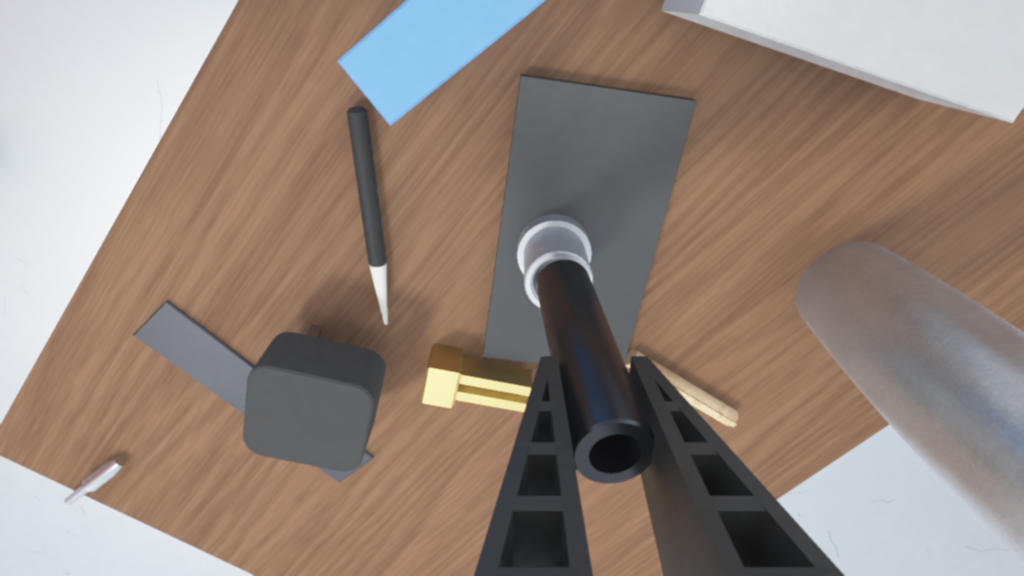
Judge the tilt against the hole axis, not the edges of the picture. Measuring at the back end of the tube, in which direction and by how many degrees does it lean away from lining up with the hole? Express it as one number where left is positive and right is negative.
-3.3°
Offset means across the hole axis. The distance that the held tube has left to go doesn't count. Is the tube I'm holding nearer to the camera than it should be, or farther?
It's nearer than it should be.
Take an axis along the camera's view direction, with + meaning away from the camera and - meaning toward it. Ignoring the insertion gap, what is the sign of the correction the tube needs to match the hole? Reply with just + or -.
+
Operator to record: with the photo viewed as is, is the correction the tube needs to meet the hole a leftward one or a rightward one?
Leftward
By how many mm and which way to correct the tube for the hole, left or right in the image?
1 mm left
